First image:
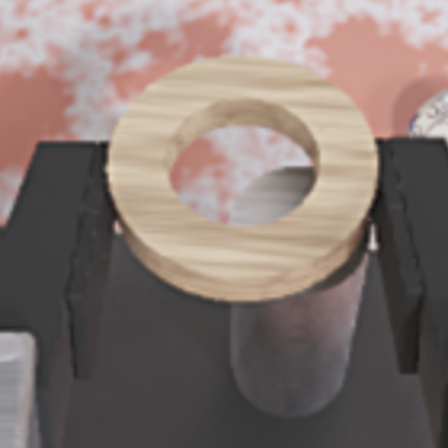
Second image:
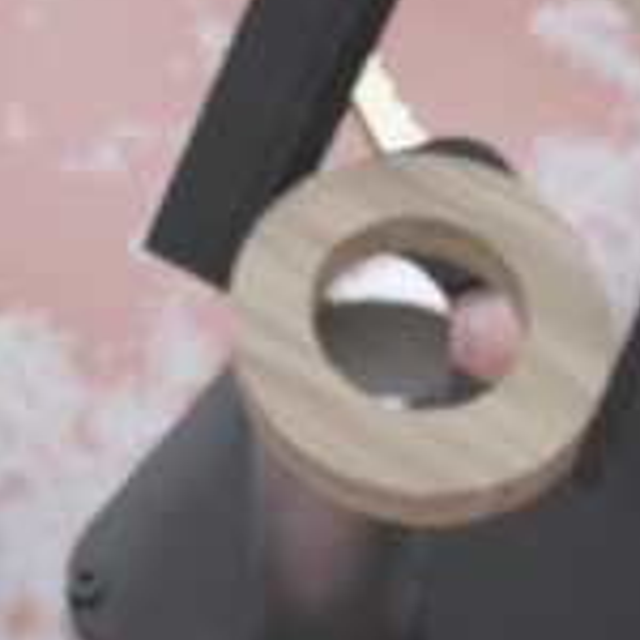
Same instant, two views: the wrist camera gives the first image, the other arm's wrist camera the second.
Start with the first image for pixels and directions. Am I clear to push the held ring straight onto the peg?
Not yet. Swing the held ring's rear end 6° nearer to the camera, pivoting on its leading end. Move the held ring 8.7 mm to the right and 2.8 mm nearer to the camera. Then push it straight on.
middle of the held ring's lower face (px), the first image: (242,186)
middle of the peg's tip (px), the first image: (300,228)
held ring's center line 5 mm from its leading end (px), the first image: (243,167)
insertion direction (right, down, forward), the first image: [-0.01, 0.48, 0.88]
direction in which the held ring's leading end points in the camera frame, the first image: [-0.02, 0.57, 0.82]
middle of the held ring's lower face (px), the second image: (416,344)
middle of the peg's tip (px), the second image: (354,327)
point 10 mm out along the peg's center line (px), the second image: (359,271)
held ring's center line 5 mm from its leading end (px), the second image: (417,318)
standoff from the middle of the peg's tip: 7.7 mm
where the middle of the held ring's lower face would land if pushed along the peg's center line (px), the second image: (411,386)
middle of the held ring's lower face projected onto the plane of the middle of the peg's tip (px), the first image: (243,209)
